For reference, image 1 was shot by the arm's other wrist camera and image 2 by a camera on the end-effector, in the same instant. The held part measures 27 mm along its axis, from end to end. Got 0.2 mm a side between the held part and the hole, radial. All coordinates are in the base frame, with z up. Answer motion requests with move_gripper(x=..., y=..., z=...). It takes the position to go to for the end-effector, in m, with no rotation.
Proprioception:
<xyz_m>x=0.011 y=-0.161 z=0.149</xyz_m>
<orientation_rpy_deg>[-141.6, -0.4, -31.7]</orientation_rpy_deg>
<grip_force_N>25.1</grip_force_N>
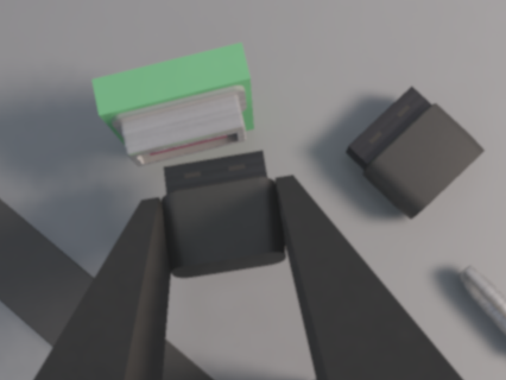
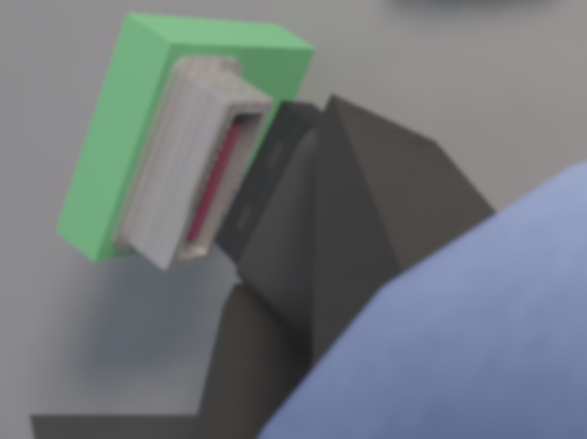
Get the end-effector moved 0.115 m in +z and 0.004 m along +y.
move_gripper(x=0.011, y=-0.157, z=0.264)

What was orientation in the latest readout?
[-141.6, -0.4, -31.7]
